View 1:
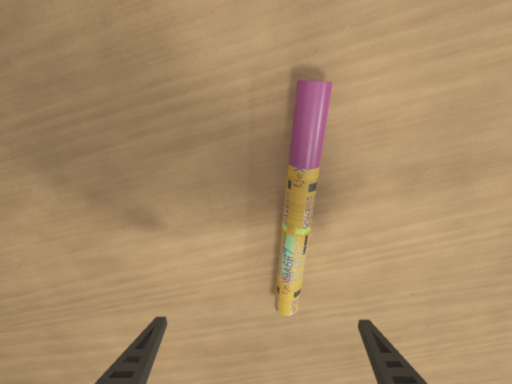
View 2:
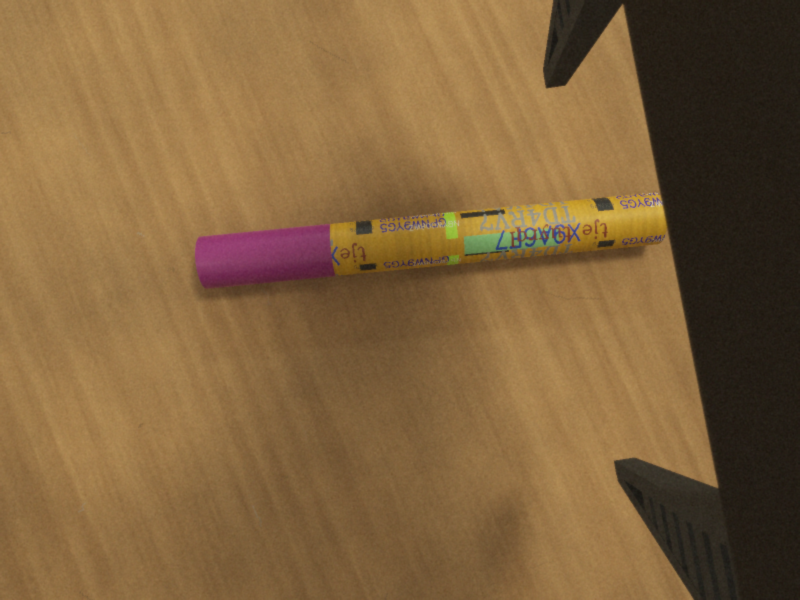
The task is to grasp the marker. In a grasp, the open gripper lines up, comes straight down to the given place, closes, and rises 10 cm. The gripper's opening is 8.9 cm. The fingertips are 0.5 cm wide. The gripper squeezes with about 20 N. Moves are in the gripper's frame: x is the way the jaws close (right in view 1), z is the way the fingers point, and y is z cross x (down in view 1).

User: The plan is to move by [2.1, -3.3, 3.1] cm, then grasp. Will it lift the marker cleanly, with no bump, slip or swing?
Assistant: No

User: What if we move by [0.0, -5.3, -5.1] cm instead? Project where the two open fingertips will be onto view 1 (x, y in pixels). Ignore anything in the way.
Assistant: [53, 344] and [477, 351]

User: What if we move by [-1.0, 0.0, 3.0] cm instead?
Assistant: [165, 275] and [322, 277]

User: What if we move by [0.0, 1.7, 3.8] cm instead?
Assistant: [190, 288] and [334, 290]

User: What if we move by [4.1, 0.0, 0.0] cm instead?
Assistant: [255, 321] and [449, 324]

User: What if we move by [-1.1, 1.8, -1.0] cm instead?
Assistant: [142, 366] and [336, 369]

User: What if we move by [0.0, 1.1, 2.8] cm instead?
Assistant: [185, 292] and [339, 294]

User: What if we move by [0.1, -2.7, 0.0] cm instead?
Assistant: [161, 275] and [371, 277]
